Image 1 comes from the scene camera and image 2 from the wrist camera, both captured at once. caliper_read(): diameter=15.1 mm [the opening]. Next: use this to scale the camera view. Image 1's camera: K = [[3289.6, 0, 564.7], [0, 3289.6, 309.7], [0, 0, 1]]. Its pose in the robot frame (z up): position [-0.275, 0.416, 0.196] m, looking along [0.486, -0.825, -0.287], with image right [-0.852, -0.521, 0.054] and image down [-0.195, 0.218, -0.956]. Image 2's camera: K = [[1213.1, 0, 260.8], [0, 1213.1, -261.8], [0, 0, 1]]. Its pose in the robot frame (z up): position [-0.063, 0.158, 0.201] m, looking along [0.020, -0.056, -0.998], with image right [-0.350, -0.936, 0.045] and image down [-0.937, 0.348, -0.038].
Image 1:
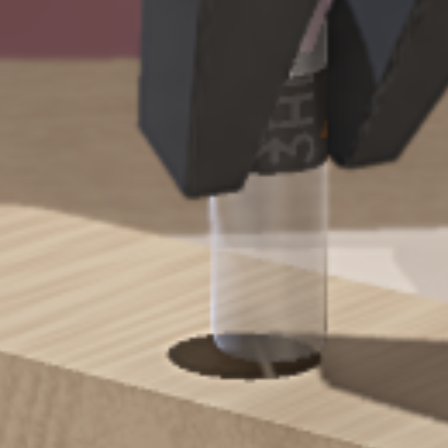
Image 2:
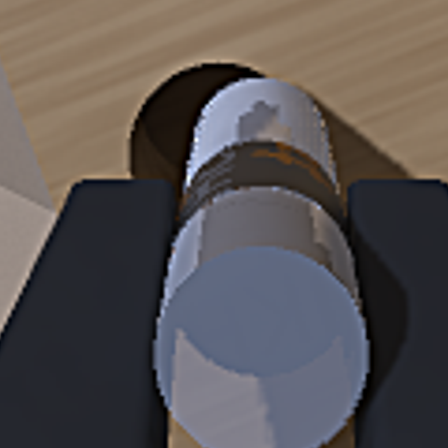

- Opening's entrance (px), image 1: (244, 355)
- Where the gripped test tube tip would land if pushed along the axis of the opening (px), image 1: (270, 348)
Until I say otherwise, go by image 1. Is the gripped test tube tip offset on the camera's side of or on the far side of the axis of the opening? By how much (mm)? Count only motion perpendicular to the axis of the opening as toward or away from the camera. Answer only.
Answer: Far side, 3 mm
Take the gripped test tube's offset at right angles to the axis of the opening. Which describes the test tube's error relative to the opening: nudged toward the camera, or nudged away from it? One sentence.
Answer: It's nudged away from the camera.
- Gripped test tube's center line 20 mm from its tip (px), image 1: (268, 149)
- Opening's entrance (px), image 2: (218, 152)
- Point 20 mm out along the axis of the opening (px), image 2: (221, 242)
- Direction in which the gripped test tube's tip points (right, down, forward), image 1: [-0.02, 0.95, 0.31]
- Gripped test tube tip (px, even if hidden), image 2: (261, 142)
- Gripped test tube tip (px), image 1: (270, 344)
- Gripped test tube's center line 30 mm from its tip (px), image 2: (261, 290)
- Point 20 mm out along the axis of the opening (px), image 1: (250, 158)
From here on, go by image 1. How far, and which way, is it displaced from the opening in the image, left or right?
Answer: 3 mm right
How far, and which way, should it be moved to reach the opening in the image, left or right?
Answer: 3 mm left
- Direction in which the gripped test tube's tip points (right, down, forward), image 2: [0.00, 0.04, 1.00]
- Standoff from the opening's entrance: 0 mm
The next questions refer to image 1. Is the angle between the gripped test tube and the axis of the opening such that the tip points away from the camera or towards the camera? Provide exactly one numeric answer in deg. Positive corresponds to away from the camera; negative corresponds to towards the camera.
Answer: 1
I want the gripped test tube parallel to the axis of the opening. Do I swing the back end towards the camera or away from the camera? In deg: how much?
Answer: Away, 1°
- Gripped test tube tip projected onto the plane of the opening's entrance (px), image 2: (261, 140)
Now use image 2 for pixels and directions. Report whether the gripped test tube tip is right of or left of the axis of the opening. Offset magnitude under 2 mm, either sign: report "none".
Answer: Right
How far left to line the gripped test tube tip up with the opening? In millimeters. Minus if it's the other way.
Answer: 4
